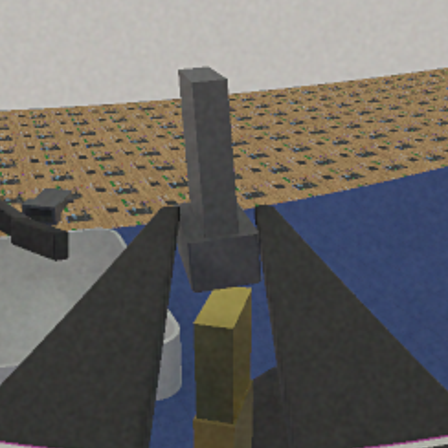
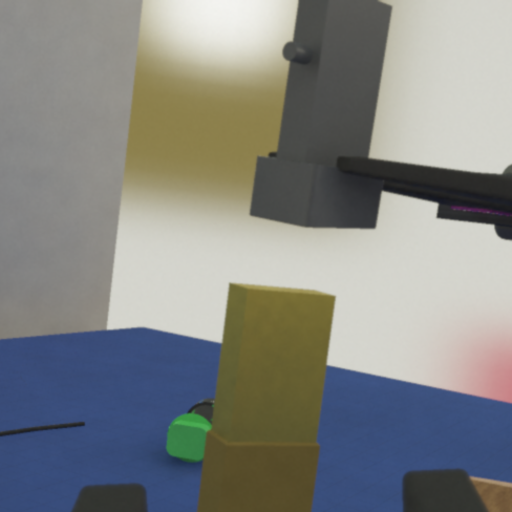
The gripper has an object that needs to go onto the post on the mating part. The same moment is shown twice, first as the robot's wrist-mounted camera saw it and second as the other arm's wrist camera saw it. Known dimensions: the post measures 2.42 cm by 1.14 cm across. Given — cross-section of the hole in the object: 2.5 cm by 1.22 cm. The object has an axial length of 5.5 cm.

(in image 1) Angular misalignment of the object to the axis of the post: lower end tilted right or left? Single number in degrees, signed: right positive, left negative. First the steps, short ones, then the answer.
Lower end at (216, 264)
50 mm back along its center line: (202, 91)
If it were straight, that would be at (214, 92)
The difference has a component of 12.6 px left
At about 3.87 px/mm, that's 12.6 / 3.87 = 3.3 mm
Its top leans asin(3.3 / 50) = 4° that way, so its lower end points right
Final answer: 4
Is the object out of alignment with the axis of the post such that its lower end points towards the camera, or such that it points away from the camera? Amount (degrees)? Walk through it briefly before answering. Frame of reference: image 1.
If it were straight, the object would be seen about 62° from end-on
It's seen about 65° from end-on
Its top leans 65 - 62 = 3° away from the camera, so its lower end points towards the camera
Final answer: Towards, 3°
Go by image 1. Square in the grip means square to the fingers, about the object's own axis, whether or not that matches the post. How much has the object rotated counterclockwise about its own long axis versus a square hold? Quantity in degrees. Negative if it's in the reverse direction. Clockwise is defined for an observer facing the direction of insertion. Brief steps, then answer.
Across its lower end, its midline runs from (184, 269) to (248, 259)
Square in the fingers, that would run from (184, 266) to (249, 262)
So it's rolled about 11° counterclockwise
Final answer: 11
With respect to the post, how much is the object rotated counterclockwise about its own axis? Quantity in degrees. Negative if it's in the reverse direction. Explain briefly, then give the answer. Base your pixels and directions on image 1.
Across its lower end, its midline runs from (184, 269) to (248, 259)
Matched to the post, that would run from (185, 263) to (248, 266)
So it's rolled about 26° counterclockwise
Final answer: 26
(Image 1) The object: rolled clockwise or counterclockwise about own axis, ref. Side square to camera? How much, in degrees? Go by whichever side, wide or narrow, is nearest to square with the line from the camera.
Counterclockwise, 9°
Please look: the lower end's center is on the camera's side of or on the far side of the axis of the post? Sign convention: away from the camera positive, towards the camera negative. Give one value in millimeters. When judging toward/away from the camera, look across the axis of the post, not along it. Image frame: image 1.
-5.9
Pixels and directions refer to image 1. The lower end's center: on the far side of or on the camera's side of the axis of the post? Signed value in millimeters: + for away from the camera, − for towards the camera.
-5.9
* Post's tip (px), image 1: (224, 305)
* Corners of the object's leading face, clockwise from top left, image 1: (177, 248), (236, 240), (262, 283), (192, 293)
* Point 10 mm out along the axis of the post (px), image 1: (224, 276)
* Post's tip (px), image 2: (282, 289)
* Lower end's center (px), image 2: (314, 222)
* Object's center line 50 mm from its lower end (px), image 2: (345, 14)
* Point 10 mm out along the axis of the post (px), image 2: (287, 248)
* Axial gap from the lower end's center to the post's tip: 17.2 mm
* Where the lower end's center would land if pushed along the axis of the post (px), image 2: (305, 291)
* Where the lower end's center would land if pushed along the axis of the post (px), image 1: (217, 315)
